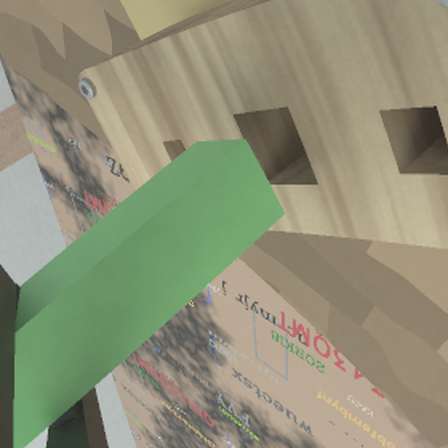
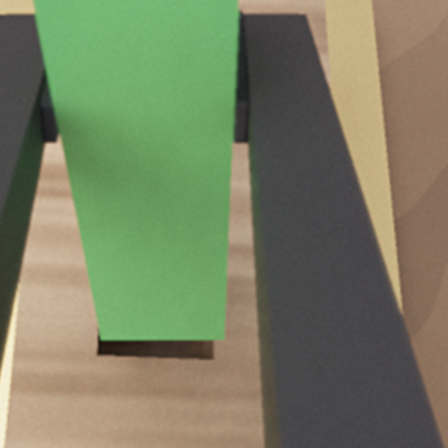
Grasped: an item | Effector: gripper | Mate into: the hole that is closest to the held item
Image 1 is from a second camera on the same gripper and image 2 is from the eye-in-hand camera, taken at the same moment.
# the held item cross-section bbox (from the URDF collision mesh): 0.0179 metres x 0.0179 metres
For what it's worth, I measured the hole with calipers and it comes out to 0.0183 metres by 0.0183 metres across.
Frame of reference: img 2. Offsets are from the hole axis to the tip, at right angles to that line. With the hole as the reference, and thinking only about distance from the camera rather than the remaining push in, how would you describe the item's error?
Closer to the camera than the target
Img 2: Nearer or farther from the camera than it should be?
nearer
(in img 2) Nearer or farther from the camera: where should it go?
farther
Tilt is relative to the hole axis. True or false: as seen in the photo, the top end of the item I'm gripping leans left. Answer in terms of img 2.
True
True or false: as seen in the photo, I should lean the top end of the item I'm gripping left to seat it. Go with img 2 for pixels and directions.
False
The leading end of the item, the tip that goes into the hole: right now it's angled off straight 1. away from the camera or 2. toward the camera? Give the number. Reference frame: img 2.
2
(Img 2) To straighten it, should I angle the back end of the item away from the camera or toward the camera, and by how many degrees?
Toward the camera, 2 degrees
